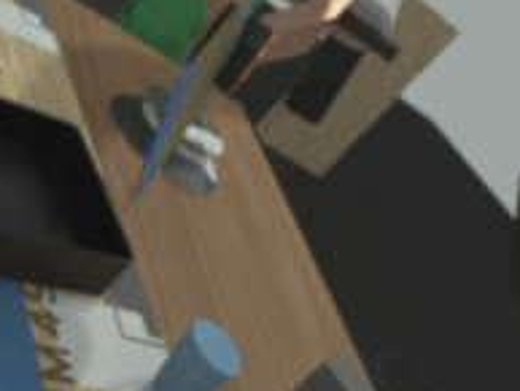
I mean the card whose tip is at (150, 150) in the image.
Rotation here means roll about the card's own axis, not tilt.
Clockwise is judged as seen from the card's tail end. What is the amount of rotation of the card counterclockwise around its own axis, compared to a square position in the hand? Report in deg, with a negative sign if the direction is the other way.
-11.7
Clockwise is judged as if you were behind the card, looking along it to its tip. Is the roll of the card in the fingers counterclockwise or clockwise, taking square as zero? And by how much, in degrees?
Clockwise, 11.7°
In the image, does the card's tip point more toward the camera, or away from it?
Toward
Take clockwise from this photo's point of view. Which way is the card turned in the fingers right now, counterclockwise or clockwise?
Counterclockwise
